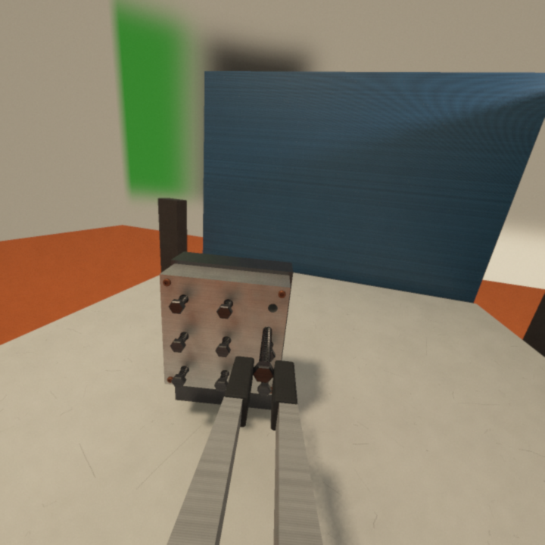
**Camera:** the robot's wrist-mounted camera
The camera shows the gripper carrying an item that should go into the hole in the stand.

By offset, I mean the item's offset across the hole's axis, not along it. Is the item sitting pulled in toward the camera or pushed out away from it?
Pushed out away from the camera, 1.2 mm.

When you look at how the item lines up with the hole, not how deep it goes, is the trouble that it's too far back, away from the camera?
Yes

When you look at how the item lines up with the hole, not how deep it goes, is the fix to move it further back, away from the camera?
No

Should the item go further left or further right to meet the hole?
right

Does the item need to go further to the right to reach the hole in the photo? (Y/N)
Y
